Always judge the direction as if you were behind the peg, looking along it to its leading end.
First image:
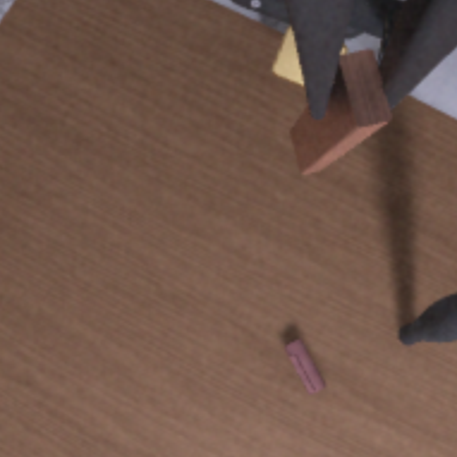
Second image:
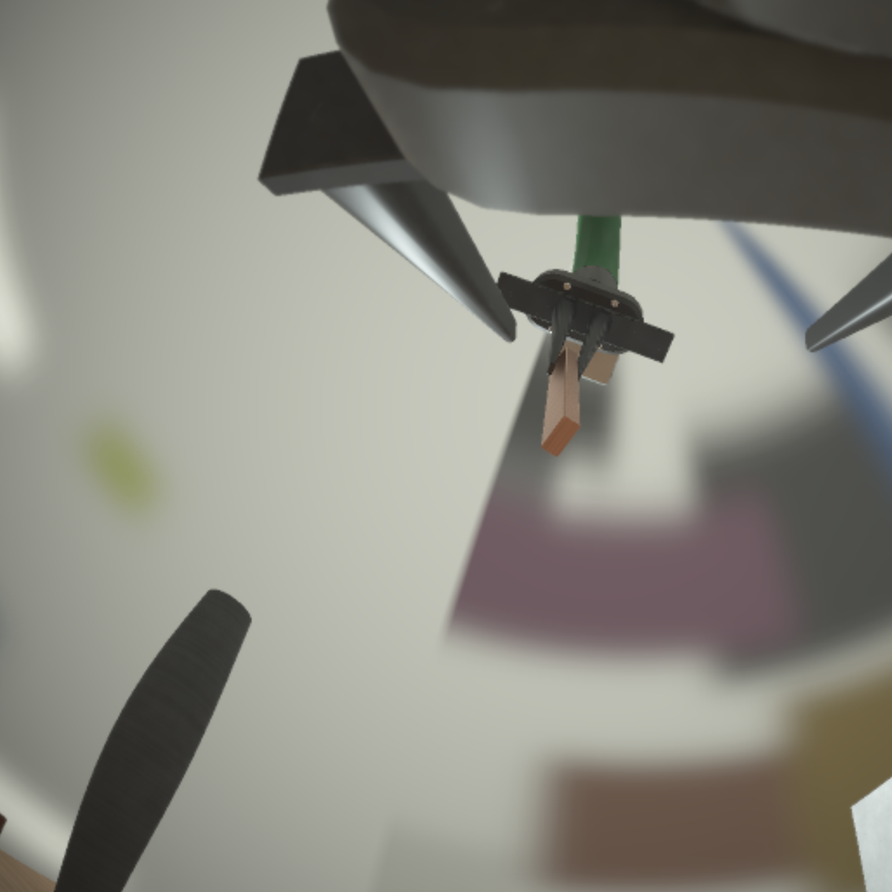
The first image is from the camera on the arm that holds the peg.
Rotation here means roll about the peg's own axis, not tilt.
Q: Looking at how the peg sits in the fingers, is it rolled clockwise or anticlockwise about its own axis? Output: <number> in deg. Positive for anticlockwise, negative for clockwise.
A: +16
